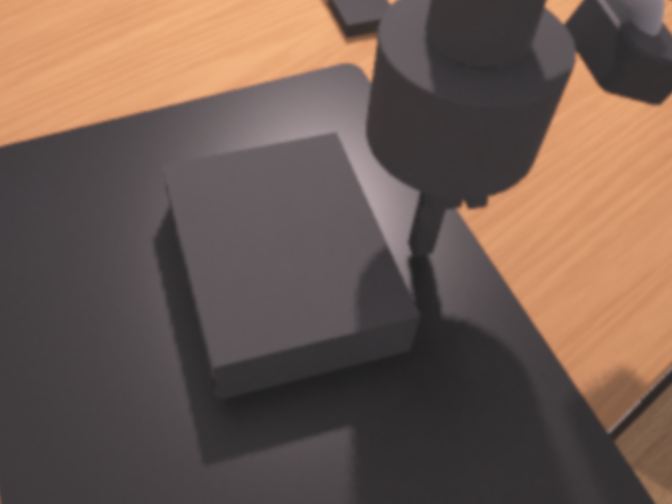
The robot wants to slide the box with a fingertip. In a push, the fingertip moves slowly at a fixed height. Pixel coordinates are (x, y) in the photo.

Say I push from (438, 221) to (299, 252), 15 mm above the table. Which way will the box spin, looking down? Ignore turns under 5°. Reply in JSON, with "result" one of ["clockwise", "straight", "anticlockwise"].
{"result": "straight"}
